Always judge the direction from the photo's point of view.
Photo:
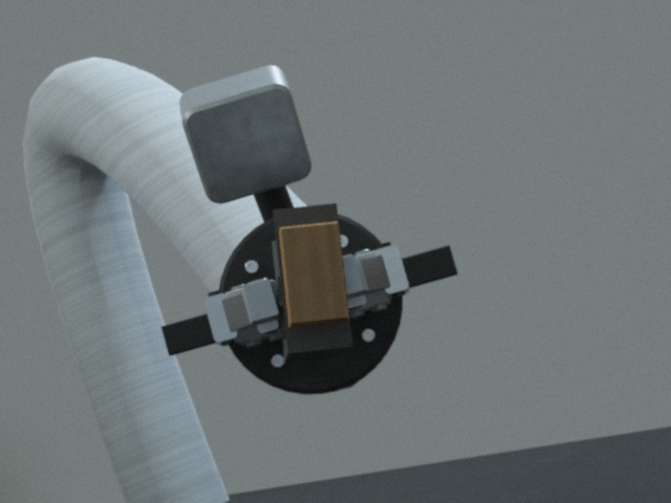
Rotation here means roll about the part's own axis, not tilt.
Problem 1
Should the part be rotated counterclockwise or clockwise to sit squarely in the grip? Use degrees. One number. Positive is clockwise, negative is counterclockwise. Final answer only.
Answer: -9

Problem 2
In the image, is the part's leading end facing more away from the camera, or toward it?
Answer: toward
